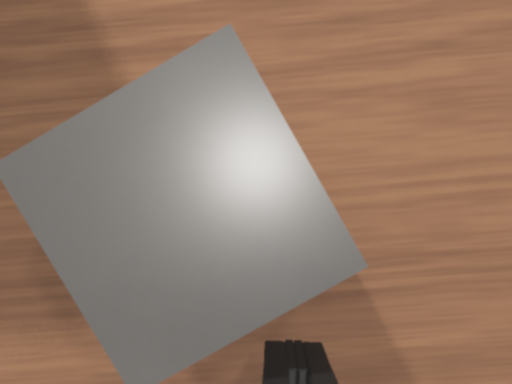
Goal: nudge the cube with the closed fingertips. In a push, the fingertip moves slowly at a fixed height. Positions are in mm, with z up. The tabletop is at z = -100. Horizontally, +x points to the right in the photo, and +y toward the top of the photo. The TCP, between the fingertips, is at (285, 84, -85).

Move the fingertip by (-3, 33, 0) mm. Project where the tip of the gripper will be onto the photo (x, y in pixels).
(283, 239)

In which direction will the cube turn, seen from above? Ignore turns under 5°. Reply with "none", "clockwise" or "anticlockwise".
anticlockwise
